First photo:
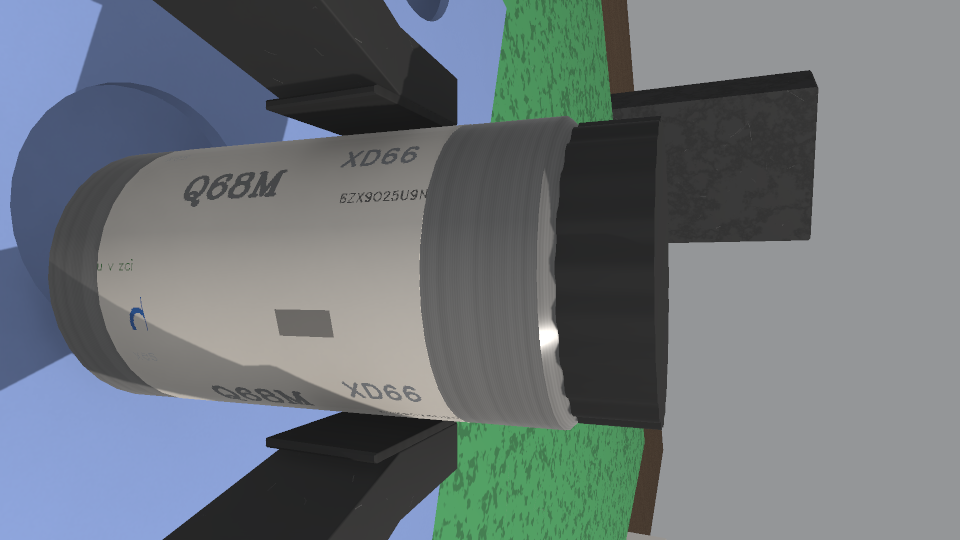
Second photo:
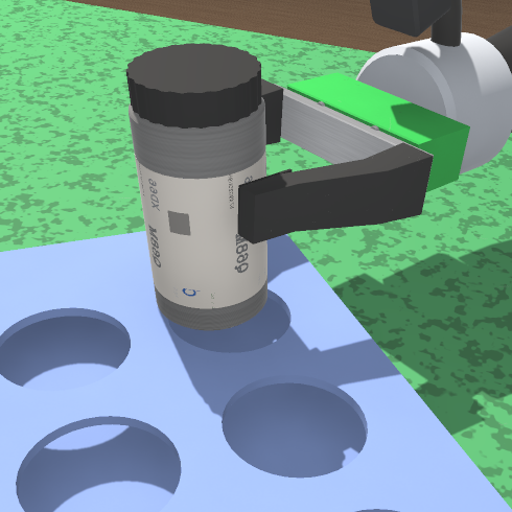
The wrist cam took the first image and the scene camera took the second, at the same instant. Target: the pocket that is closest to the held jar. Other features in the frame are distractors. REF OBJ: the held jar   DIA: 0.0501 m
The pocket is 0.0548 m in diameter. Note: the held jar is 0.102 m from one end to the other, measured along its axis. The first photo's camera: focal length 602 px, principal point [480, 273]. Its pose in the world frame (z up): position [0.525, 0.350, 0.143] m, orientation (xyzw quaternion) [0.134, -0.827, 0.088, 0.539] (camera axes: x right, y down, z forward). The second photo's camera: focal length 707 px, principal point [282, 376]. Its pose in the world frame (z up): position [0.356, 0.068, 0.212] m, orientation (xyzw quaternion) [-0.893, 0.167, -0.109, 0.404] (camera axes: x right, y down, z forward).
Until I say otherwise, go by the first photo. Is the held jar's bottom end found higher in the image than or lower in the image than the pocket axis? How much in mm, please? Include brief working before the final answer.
Leading end at [160, 274], pocket at [153, 215]
Gap along the axis ≈ 1.9 mm
Pushed straight in, it lands at [154, 274]
Its miss has a component of 58.6 px toward the bottom of the picture
Scale that way ≈ 4.7 px/mm
Offset = 58.6 / 4.7 = 12.5 mm
Final answer: lower, 12.5 mm
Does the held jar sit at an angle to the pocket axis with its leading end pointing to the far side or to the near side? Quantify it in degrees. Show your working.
Leading end at [160, 274]
50 mm back along its center line: [368, 273]
If it were straight, that would be at [356, 274]
The difference has a component of 12.2 px to the far side
At about 3.22 px/mm, that's 12.2 / 3.22 = 3.8 mm
Its rear end leans asin(3.8 / 50) = 4° that way, so its leading end points to the near side
Final answer: near side, 4 degrees
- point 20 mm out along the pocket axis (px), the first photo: [223, 211]
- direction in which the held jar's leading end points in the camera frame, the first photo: [-0.94, 0.00, 0.33]
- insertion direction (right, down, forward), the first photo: [-0.92, 0.00, 0.40]
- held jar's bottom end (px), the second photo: [212, 298]
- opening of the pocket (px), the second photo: [229, 314]
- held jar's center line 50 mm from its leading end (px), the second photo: [204, 199]
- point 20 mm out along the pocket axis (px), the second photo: [230, 276]
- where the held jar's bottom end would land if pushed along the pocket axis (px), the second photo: [212, 301]
